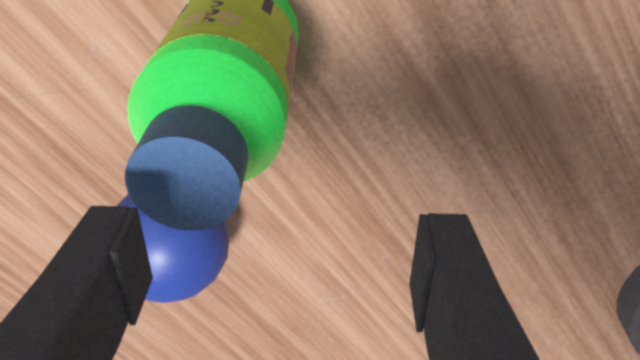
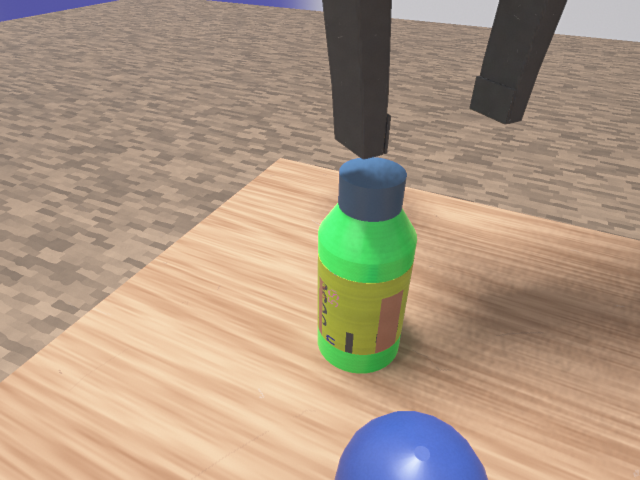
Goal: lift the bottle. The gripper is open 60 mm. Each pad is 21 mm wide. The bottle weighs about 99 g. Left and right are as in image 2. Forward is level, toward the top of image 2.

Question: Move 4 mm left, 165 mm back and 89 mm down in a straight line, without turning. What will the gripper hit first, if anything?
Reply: Nothing
